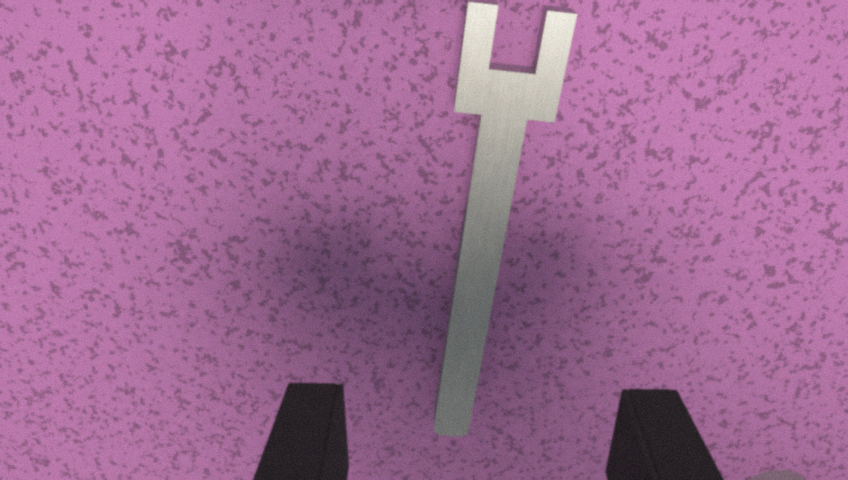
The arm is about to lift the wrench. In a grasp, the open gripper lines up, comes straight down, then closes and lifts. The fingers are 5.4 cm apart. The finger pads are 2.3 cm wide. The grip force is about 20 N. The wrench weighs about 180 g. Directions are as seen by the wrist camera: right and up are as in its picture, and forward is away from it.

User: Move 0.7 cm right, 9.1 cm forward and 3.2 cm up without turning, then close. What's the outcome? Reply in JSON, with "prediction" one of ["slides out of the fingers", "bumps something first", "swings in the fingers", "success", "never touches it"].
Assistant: {"prediction": "never touches it"}
